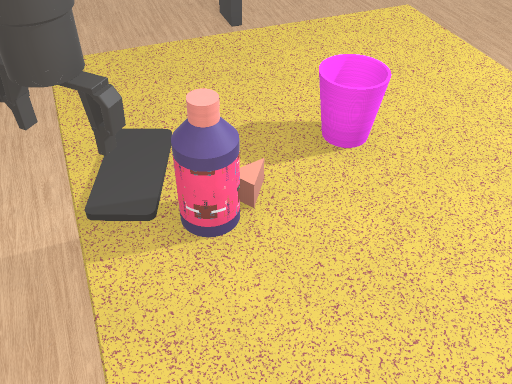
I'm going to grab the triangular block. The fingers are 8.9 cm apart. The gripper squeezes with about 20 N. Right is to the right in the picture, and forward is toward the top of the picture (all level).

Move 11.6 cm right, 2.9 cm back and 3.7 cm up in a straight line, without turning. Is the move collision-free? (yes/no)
no
